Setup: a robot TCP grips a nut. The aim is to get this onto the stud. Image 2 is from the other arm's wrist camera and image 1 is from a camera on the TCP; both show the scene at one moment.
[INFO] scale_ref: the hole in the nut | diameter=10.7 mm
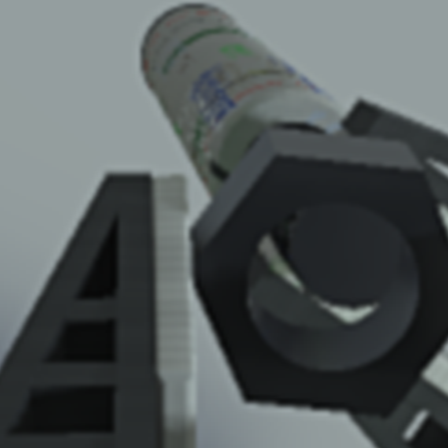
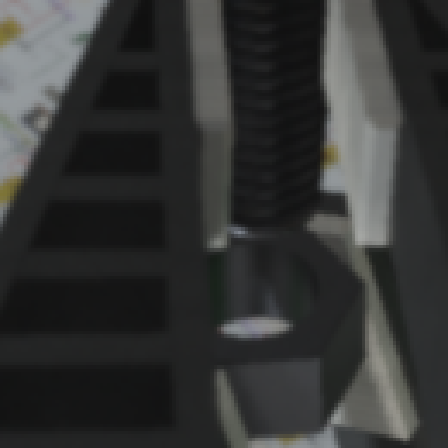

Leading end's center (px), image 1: (320, 250)
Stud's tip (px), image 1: (353, 246)
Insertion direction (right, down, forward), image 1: [-0.11, -0.07, 0.99]
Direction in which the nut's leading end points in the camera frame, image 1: [-0.05, -0.13, 0.99]
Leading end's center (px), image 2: (253, 288)
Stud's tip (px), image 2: (257, 196)
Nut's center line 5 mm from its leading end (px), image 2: (255, 333)
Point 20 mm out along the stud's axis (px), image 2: (246, 394)
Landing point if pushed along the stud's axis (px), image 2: (260, 153)
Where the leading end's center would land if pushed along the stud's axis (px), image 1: (291, 212)

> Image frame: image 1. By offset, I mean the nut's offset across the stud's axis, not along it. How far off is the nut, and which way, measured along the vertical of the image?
3 mm toward the top

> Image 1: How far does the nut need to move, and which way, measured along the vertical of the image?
3 mm toward the bottom

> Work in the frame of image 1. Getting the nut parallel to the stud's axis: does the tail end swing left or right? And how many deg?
Right, 3°
